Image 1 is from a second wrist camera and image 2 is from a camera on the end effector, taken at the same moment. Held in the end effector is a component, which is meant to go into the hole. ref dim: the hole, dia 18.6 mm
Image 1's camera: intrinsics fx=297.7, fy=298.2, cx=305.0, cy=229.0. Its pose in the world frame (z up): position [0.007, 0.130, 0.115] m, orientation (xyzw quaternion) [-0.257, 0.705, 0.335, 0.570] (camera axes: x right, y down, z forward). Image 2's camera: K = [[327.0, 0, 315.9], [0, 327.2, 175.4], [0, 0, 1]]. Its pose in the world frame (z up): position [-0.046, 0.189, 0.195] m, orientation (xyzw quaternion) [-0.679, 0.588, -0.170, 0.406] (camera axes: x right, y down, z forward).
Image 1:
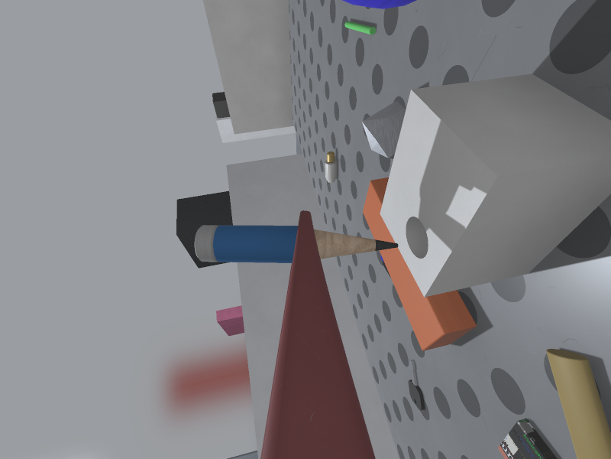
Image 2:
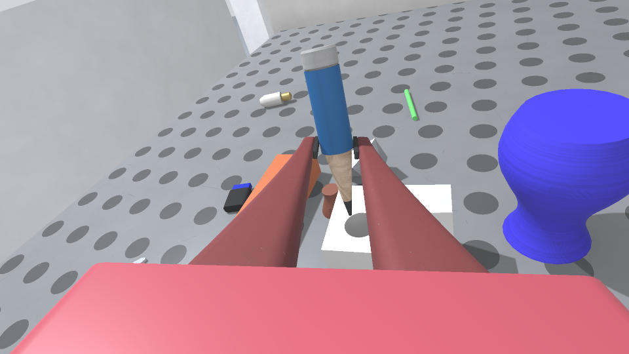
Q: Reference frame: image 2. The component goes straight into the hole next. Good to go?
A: Not yet. Swing the component's rear end 3.2° left and 16.0° closer to the camera, pivoting on its leading end. Shift the component 4.1 mm right and 2.6 mm closer to the camera. Then guide it straight in.
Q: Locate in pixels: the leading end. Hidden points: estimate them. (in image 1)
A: (397, 245)
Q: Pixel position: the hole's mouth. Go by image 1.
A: (416, 237)
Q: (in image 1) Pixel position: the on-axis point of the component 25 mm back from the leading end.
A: (341, 244)
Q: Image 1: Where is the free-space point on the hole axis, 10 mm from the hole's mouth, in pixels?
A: (394, 241)
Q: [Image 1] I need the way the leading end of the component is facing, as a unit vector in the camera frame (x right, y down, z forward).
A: [1.00, 0.01, -0.09]
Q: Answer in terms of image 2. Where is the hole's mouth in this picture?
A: (360, 224)
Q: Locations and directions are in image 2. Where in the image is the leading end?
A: (350, 214)
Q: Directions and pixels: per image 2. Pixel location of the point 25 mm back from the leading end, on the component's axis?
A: (342, 175)
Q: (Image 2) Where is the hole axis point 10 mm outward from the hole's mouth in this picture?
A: (357, 212)
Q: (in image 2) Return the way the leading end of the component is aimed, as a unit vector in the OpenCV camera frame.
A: [0.21, 0.90, 0.38]
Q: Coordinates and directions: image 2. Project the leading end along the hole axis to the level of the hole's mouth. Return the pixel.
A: (352, 223)
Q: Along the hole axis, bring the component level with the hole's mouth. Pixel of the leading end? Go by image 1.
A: (412, 242)
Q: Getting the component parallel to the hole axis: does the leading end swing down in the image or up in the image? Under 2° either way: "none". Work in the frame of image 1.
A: up
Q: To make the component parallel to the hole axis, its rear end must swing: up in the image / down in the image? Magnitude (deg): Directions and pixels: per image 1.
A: 12.0° down
